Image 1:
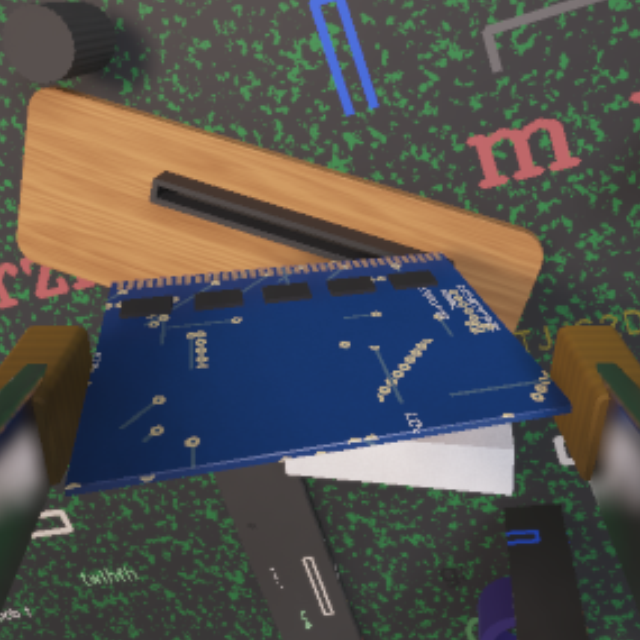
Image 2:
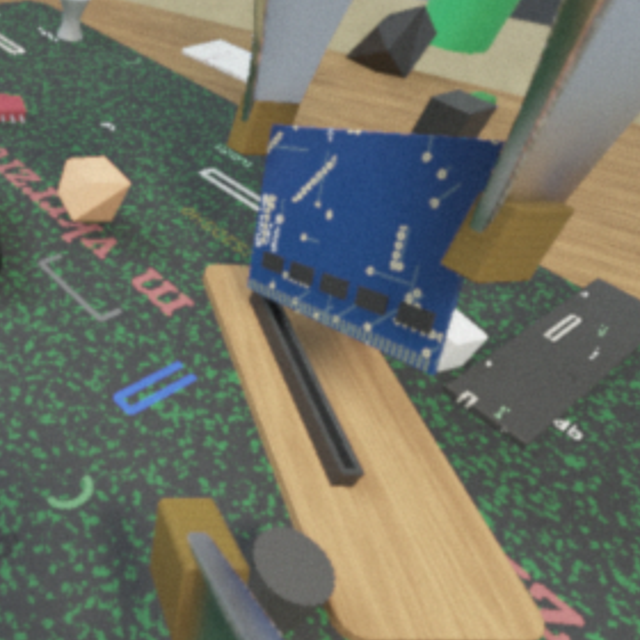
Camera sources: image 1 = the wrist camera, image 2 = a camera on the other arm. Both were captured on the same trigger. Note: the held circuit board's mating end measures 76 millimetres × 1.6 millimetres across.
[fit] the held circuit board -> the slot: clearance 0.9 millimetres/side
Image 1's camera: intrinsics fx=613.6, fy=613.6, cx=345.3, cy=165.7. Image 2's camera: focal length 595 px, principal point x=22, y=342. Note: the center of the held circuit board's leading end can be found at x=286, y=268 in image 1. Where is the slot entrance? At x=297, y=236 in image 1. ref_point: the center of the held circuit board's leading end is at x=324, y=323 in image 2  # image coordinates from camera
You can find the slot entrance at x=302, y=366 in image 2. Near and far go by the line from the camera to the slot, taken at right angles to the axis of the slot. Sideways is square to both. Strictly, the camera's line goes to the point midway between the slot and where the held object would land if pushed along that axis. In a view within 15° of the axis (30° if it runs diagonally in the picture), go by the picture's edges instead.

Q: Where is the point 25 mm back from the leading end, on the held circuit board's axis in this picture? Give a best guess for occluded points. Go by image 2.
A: x=340, y=243

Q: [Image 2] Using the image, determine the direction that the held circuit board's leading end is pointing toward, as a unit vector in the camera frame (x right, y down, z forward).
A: [0.00, 0.92, 0.39]

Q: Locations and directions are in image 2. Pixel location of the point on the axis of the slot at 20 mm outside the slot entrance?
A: x=329, y=321

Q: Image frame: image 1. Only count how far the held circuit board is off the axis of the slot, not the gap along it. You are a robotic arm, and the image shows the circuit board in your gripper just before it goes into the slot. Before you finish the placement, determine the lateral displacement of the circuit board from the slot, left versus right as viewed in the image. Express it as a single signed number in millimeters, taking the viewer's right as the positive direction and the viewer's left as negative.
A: +1.7 mm

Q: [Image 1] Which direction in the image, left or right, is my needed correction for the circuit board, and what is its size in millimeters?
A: Left, 1.7 mm

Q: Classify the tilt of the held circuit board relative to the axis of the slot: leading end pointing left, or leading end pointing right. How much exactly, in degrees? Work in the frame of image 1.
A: Left, 21°

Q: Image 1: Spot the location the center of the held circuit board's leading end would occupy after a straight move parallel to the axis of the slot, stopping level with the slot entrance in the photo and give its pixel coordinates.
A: x=304, y=238

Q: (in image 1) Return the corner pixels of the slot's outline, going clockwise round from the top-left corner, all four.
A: x=158, y=186, x=445, y=276, x=441, y=288, x=156, y=198

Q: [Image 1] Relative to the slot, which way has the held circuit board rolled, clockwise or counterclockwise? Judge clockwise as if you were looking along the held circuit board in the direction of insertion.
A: Counterclockwise

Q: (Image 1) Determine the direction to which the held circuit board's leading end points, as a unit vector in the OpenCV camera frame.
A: [-0.24, -0.31, 0.92]

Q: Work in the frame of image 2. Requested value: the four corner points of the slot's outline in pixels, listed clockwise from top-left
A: x=260, y=288, x=269, y=288, x=357, y=468, x=345, y=468

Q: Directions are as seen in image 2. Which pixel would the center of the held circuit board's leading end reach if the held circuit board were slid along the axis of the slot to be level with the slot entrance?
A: x=300, y=362

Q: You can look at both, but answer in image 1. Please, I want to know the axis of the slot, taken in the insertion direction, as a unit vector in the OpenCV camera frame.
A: [0.16, -0.29, 0.94]

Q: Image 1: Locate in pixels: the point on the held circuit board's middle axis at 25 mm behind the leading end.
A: x=306, y=329

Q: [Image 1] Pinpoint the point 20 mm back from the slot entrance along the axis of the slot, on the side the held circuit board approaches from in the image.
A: x=276, y=271

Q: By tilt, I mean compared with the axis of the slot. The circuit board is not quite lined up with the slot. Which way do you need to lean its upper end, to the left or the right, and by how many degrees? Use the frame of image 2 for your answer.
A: To the right, 18°

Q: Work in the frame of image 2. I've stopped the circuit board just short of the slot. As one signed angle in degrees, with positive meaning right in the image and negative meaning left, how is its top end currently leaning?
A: -18°
